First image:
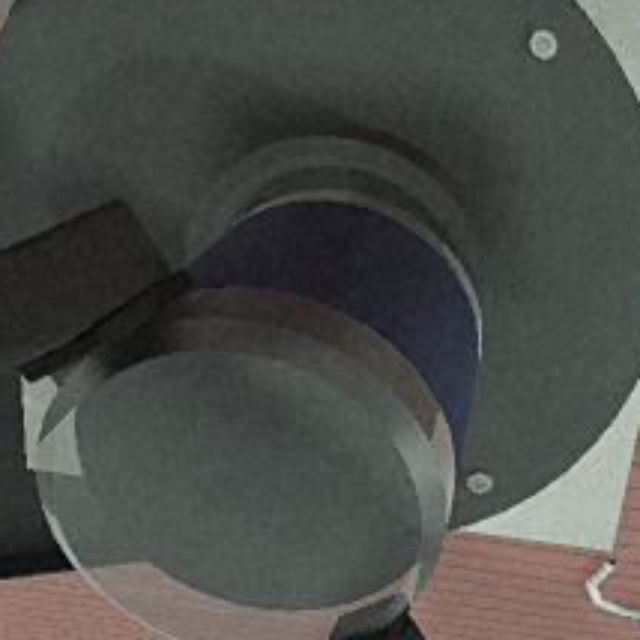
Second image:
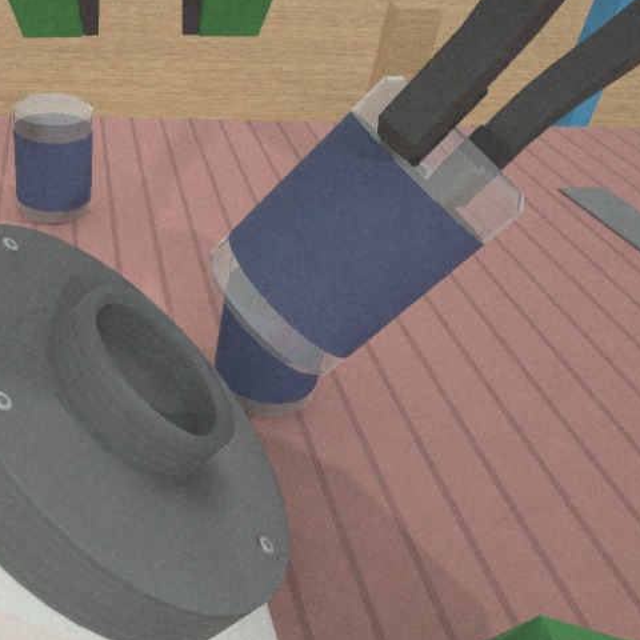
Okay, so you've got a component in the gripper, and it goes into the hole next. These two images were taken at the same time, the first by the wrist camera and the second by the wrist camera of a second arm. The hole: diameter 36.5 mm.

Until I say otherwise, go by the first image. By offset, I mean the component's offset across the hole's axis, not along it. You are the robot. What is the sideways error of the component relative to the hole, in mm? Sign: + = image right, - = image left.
+6 mm
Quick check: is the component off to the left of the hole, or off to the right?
It's off to the right.
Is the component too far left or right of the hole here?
right
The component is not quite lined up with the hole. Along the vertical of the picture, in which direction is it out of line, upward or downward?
Upward
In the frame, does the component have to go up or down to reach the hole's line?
It has to go down in the frame.
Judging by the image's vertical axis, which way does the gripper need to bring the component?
Down
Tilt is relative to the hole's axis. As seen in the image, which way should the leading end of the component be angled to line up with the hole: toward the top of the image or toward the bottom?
bottom
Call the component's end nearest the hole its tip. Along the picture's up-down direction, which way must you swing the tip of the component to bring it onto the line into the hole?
Downward
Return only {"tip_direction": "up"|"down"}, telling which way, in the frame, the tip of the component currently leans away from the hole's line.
{"tip_direction": "up"}
